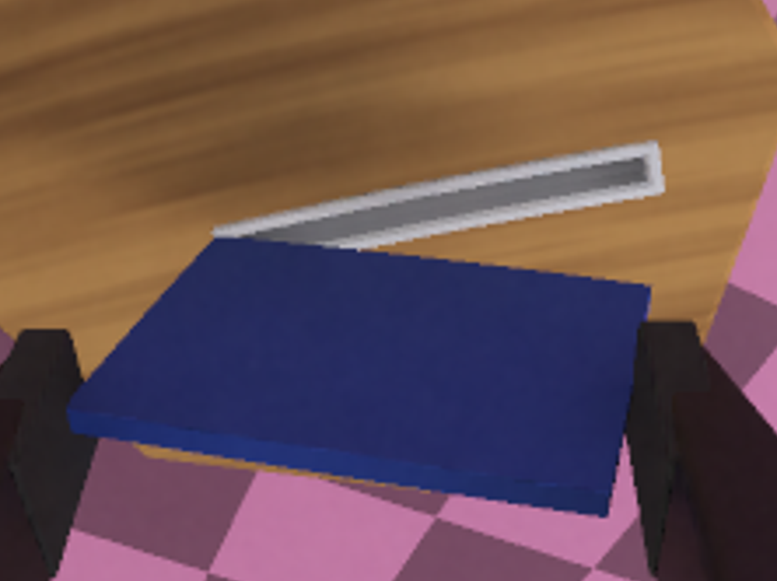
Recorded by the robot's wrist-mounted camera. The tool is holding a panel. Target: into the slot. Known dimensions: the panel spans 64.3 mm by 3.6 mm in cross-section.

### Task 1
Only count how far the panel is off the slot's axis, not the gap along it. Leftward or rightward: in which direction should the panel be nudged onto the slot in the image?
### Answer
Rightward
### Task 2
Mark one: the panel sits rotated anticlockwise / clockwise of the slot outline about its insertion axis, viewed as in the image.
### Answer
clockwise
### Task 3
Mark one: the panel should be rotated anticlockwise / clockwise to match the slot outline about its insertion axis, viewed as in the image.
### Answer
anticlockwise
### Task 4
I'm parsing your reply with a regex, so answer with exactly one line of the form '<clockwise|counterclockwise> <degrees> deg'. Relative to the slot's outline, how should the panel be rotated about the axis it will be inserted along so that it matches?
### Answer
counterclockwise 12 deg
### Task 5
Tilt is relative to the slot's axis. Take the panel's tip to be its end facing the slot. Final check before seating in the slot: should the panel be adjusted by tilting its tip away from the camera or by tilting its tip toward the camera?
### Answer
It should be adjusted by tilting its tip 5° toward the camera.
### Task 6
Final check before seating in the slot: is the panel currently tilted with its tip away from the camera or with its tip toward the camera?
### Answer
It is tilted with its tip 5° away from the camera.
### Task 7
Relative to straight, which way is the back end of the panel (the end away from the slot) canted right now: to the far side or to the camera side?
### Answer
Camera side
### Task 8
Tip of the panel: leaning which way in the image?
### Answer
Right
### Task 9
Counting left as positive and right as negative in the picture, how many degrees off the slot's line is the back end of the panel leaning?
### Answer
14°
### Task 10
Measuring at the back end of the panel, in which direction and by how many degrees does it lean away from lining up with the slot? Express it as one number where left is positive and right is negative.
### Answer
+14°
